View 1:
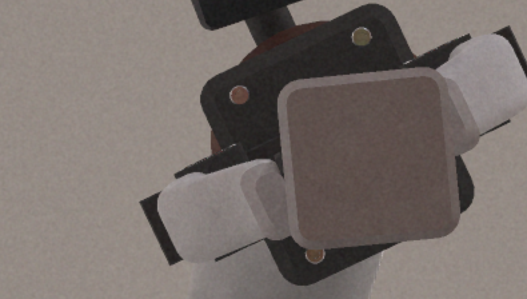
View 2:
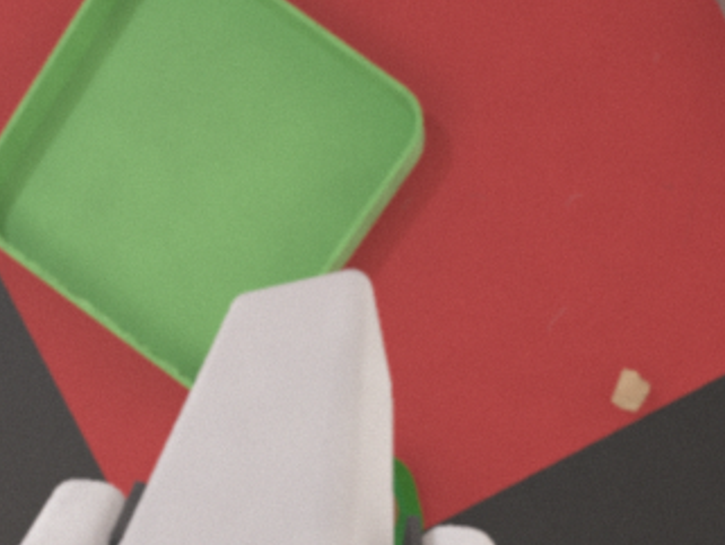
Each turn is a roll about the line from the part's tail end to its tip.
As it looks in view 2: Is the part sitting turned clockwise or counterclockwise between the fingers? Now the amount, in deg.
Counterclockwise, 20°
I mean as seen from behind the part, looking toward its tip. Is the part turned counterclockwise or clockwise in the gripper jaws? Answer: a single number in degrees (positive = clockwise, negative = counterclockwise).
-20
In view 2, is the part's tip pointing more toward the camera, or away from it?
Away
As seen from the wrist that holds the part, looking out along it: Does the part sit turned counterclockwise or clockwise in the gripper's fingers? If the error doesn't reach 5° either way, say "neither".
Counterclockwise
